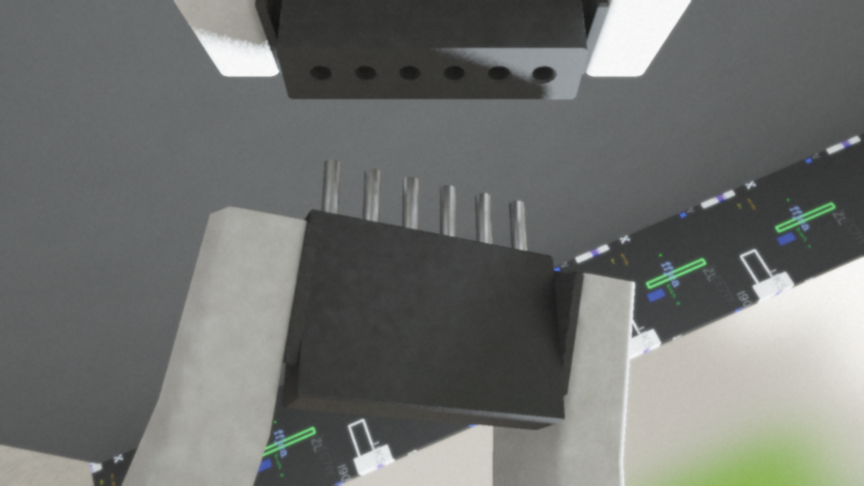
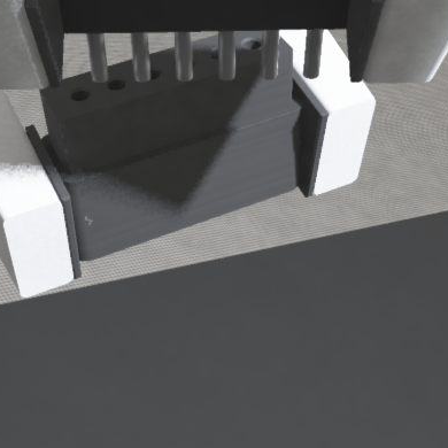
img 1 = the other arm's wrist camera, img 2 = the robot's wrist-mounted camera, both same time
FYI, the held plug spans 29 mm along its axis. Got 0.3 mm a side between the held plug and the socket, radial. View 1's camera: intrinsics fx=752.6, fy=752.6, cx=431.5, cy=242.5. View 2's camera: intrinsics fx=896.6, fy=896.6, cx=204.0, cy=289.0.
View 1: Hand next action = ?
Swing the held plug's tail end 3° nearer to the camera, pivoting on its leading end. Twist it 25° anticlockwise, as seen from its tail end. Move the held plug 13.2 mm nearer to the camera. Then slide it straight in.
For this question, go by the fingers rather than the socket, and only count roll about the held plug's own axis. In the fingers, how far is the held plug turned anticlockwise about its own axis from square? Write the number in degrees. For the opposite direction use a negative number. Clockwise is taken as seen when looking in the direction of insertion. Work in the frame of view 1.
0
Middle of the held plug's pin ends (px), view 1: (429, 184)
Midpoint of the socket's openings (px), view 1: (431, 75)
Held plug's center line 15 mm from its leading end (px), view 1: (429, 296)
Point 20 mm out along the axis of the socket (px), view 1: (431, 228)
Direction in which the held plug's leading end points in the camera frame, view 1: [0.00, -0.91, 0.42]
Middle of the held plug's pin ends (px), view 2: (205, 76)
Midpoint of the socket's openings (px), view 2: (168, 68)
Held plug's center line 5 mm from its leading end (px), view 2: (205, 40)
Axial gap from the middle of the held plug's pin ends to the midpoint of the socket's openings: 6.5 mm
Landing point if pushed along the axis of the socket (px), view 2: (207, 120)
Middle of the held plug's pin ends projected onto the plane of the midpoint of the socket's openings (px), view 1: (429, 142)
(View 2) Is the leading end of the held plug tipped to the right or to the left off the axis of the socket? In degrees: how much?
Left, 1°
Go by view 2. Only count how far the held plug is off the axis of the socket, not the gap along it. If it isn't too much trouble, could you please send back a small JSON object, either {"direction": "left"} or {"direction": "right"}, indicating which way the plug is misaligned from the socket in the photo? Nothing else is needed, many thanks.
{"direction": "right"}
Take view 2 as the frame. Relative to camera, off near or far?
Near
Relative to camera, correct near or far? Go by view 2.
Far
